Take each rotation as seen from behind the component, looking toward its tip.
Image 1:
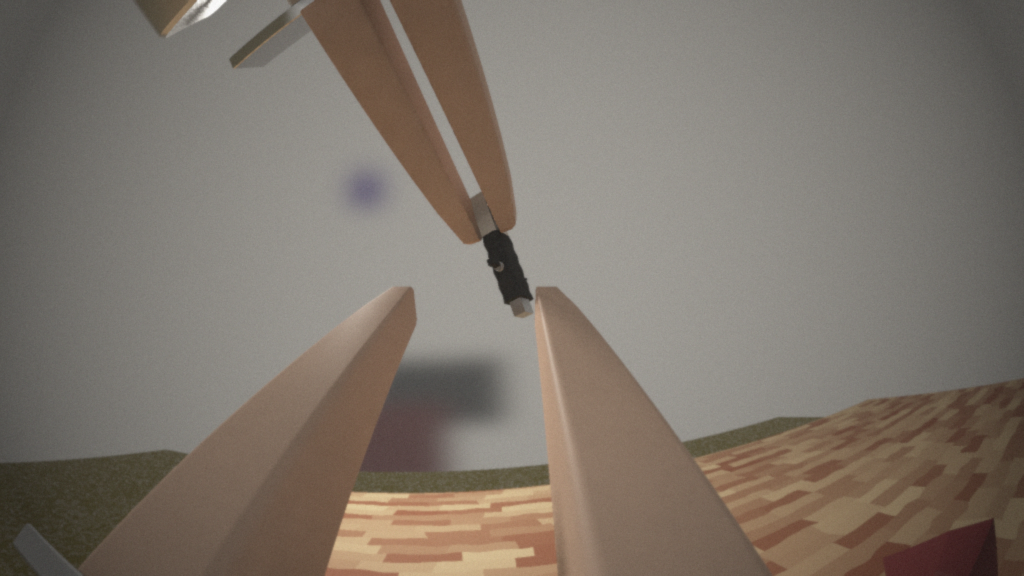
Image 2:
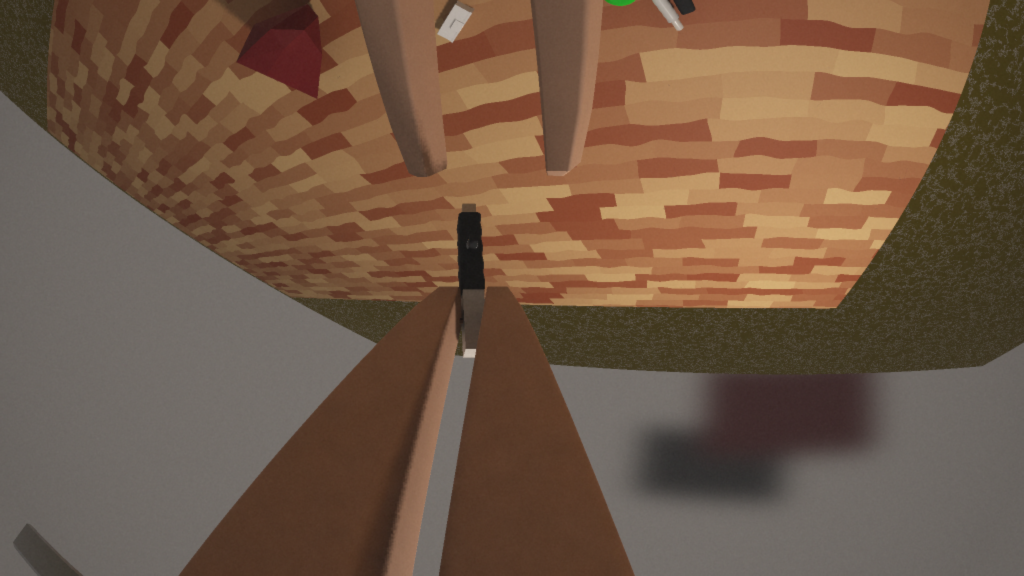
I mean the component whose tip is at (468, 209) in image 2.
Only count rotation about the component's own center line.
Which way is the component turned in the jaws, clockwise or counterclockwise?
Clockwise

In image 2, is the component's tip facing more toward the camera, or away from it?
Away
